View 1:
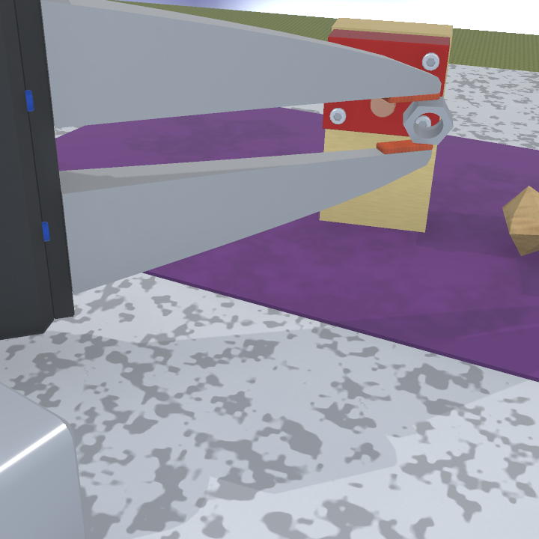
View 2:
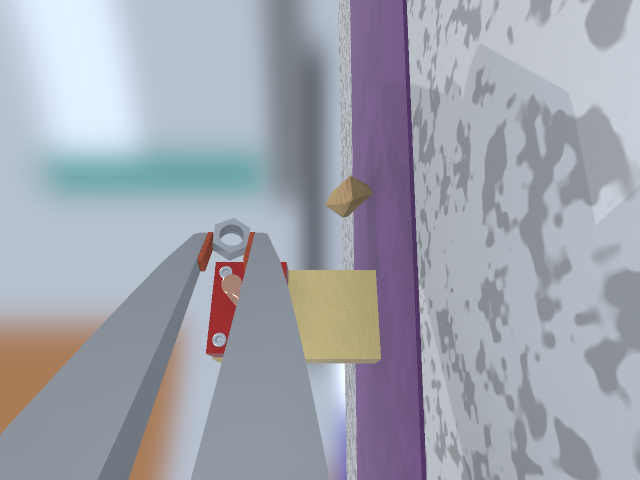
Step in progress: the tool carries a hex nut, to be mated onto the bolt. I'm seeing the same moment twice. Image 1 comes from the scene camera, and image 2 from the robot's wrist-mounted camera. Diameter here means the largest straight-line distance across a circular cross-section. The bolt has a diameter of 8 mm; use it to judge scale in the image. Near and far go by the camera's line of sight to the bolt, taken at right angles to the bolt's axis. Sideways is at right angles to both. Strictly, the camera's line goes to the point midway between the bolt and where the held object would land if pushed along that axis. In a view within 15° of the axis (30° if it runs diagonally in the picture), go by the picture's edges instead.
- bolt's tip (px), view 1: x=382, y=105
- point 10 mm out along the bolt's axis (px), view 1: x=379, y=114
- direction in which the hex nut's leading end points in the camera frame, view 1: [0.12, -0.66, 0.75]
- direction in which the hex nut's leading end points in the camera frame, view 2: [-0.22, 0.47, 0.85]
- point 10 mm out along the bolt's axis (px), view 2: x=225, y=275
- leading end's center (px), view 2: x=231, y=243
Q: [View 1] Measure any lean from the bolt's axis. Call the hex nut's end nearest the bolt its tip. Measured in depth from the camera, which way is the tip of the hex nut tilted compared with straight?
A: Toward the camera
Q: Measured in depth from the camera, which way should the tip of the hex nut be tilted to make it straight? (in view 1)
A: Away from the camera
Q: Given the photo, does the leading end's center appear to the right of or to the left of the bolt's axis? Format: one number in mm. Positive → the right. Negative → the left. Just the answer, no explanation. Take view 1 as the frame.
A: 14.1
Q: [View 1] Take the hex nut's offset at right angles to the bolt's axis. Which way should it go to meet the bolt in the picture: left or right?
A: Left
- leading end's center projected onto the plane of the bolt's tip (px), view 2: x=234, y=249
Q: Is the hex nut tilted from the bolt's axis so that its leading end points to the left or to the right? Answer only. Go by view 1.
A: left
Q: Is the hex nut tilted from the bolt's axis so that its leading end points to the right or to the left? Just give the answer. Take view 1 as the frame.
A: left
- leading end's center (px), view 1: x=427, y=114
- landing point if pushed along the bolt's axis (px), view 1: x=428, y=109
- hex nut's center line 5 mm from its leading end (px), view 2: x=231, y=237
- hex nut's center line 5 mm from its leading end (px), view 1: x=428, y=122
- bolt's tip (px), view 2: x=231, y=283
